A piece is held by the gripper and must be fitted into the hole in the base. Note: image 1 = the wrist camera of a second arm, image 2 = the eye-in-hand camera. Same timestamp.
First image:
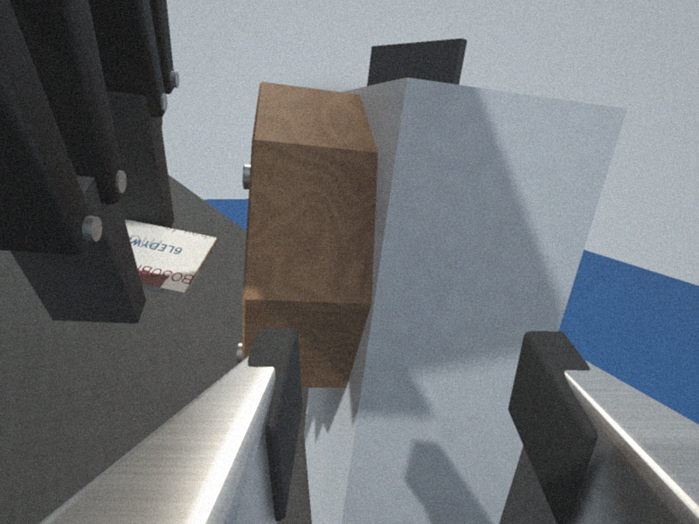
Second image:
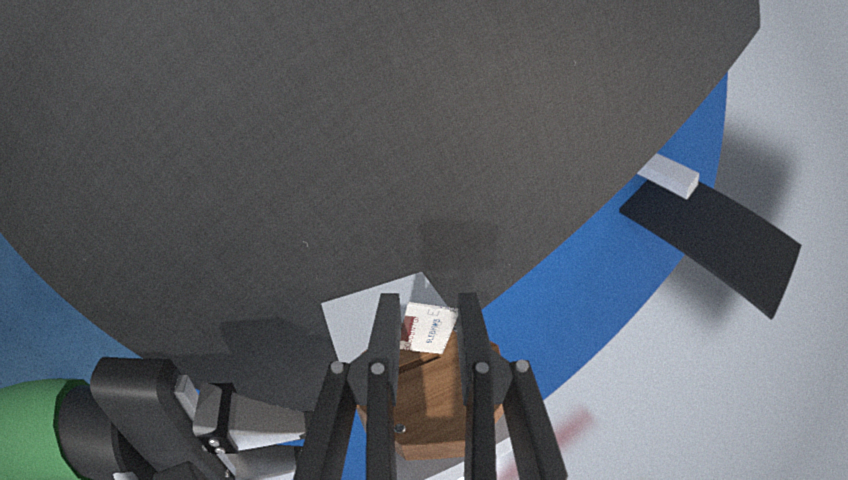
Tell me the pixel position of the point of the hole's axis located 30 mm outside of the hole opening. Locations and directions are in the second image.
[415, 328]
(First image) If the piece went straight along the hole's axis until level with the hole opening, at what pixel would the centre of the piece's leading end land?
[251, 268]
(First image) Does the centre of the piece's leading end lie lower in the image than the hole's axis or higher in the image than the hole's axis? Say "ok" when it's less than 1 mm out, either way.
Higher
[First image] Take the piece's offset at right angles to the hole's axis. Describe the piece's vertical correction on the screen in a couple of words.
Move it down
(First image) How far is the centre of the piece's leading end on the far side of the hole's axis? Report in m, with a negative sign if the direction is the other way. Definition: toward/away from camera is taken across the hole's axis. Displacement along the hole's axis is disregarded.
0.0000
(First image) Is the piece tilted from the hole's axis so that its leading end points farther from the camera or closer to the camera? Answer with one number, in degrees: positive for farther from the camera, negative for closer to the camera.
-12
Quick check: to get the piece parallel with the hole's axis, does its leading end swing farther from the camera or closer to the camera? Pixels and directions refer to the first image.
Farther
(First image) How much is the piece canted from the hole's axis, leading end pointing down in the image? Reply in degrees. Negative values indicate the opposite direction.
8
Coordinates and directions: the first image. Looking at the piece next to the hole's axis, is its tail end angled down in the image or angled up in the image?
Up
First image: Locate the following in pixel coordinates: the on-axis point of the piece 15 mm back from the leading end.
[152, 255]
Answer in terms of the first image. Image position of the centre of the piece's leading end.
[202, 265]
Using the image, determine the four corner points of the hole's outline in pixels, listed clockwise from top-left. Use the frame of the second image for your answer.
[394, 367], [437, 351], [441, 356], [397, 373]
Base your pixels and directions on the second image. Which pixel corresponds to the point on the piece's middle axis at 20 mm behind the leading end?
[428, 324]
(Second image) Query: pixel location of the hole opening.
[418, 362]
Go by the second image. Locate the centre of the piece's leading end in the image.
[419, 349]
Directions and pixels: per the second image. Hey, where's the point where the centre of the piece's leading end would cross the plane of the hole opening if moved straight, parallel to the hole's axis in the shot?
[420, 364]
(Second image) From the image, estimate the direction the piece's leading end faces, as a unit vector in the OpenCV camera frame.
[-0.21, 0.84, 0.51]
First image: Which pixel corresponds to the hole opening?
[250, 275]
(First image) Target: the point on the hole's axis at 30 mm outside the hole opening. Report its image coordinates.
[144, 270]
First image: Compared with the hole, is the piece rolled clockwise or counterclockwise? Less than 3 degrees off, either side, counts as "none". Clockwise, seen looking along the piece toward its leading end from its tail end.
Clockwise
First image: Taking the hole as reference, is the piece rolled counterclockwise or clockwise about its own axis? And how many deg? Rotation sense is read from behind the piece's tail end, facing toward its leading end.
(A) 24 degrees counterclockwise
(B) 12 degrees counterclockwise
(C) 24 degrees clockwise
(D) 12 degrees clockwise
C
